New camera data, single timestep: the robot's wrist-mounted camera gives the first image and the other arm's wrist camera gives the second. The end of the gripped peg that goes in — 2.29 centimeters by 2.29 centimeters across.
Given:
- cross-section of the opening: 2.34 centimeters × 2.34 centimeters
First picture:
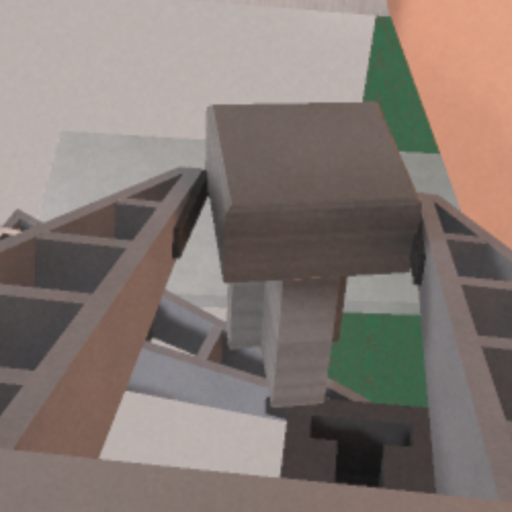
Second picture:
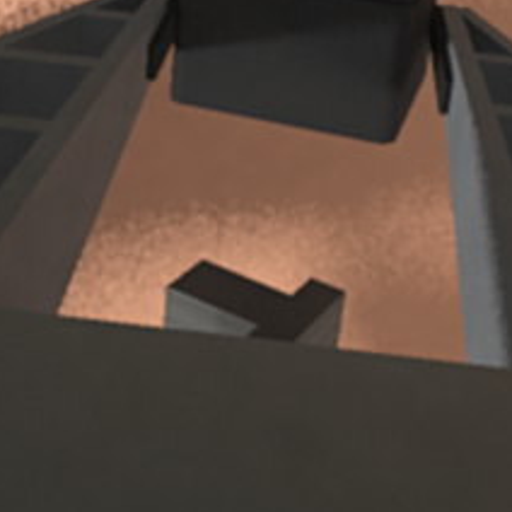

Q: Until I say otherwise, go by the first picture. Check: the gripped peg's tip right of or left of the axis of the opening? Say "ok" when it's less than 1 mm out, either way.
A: left
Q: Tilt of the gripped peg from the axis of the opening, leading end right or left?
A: left
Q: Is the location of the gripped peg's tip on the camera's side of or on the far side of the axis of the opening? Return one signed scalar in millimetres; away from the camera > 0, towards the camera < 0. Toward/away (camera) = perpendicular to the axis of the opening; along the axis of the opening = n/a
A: -1.9
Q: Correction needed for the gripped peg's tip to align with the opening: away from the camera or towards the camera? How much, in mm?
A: away, 1.9 mm
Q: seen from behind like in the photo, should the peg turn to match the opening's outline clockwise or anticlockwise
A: clockwise
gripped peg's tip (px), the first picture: (288, 363)
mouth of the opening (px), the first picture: (360, 459)
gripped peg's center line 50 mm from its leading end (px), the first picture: (308, 158)
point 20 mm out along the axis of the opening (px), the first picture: (367, 396)
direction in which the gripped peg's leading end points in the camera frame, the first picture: [-0.10, 0.80, 0.60]
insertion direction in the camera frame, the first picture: [-0.07, 0.80, 0.59]
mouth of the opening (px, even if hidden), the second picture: (305, 84)
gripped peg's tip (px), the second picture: (246, 297)
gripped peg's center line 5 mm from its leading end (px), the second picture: (243, 325)
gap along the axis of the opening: 29.8 mm
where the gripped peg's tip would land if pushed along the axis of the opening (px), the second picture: (265, 120)
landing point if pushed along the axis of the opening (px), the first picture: (283, 459)
